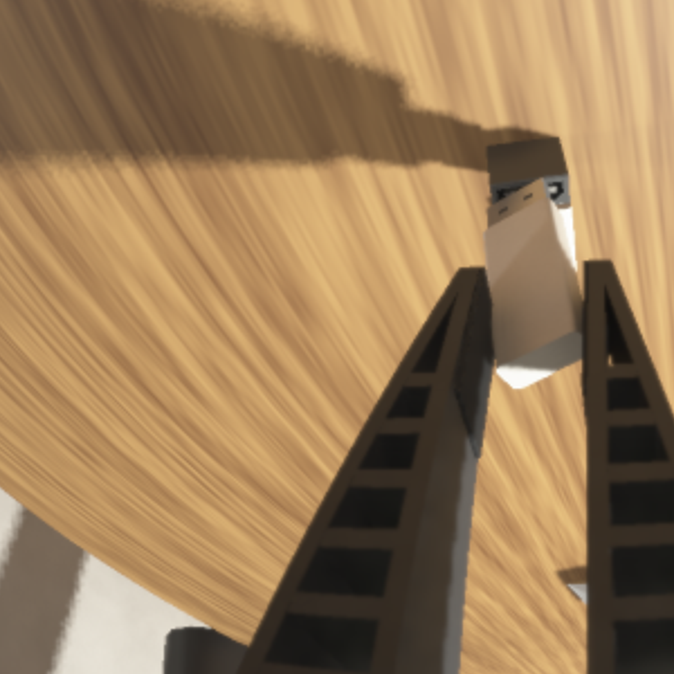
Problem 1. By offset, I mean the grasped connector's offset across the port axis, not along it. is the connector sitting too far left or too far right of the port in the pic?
too far left
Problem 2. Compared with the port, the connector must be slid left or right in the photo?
Right
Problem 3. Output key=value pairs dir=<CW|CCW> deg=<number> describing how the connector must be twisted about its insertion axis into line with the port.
dir=CW deg=25.7
